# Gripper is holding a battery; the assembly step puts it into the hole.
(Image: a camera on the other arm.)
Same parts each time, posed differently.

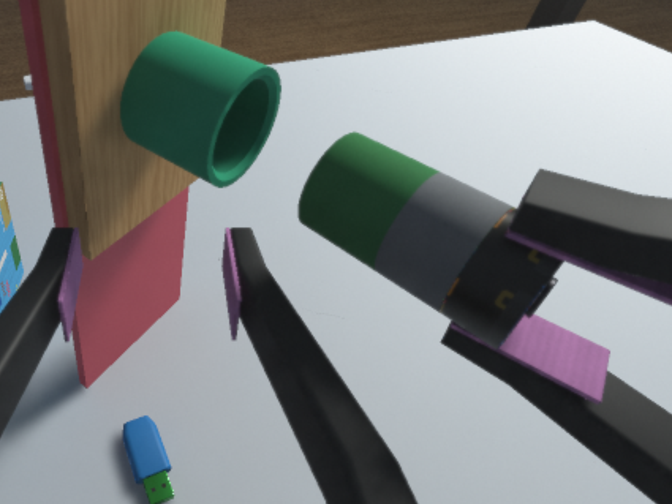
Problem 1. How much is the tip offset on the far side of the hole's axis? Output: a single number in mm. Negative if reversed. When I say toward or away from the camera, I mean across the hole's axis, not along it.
2.1
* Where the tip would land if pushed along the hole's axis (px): (244, 139)
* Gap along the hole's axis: 32.5 mm

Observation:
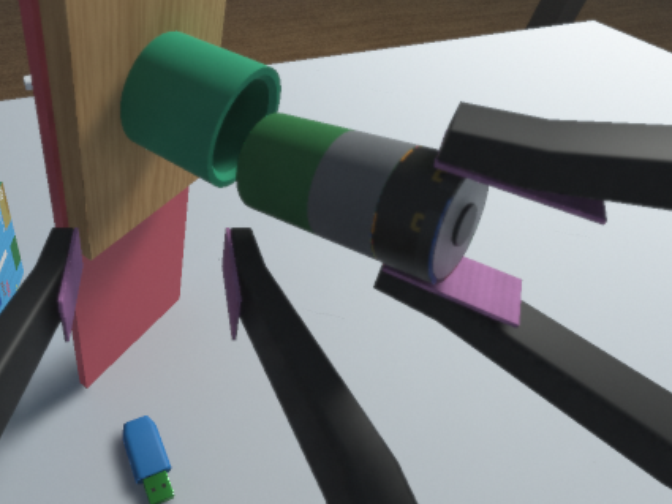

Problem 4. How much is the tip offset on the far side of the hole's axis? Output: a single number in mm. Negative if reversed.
1.2
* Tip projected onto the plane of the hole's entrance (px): (239, 147)
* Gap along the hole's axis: 11.7 mm
